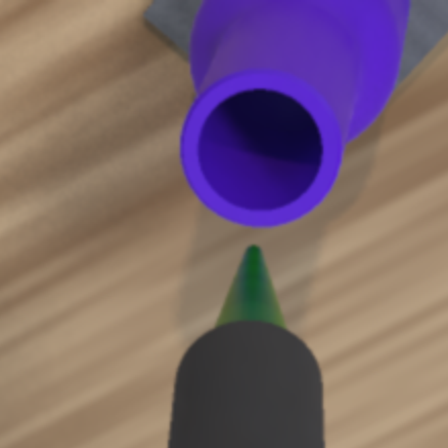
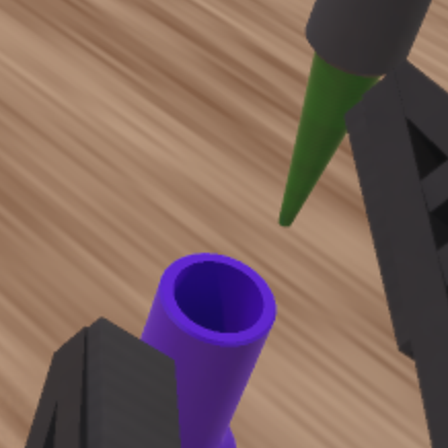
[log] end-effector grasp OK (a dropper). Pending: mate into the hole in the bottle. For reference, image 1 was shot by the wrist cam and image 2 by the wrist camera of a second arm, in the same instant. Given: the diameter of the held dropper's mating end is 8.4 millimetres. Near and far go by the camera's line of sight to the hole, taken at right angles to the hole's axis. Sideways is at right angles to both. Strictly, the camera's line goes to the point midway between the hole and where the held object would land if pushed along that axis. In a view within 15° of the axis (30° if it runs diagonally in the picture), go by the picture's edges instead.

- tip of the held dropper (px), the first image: (253, 253)
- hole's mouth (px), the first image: (259, 150)
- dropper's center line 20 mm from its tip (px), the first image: (249, 349)
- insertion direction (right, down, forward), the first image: [0.22, -0.48, 0.85]
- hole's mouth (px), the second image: (218, 296)
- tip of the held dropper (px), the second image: (284, 222)
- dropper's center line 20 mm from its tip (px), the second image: (336, 93)
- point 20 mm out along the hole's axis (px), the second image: (260, 188)
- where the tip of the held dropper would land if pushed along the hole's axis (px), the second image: (257, 289)
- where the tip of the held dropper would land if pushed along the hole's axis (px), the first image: (268, 206)
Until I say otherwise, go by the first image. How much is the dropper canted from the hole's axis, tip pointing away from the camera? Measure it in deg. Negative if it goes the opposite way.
-1
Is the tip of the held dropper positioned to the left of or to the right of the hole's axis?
right
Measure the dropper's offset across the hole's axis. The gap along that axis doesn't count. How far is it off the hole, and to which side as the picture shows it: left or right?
2.4 mm to the right
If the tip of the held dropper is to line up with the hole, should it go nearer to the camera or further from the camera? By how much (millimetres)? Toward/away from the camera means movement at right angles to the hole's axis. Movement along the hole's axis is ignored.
5.0 mm nearer
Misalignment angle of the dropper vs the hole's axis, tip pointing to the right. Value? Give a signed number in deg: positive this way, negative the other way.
-6
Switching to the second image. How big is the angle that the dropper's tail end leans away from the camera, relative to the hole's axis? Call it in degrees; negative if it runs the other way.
6
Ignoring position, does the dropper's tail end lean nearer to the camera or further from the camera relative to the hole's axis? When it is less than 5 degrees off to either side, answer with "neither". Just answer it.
further
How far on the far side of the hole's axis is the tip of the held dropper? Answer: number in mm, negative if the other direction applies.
3.6
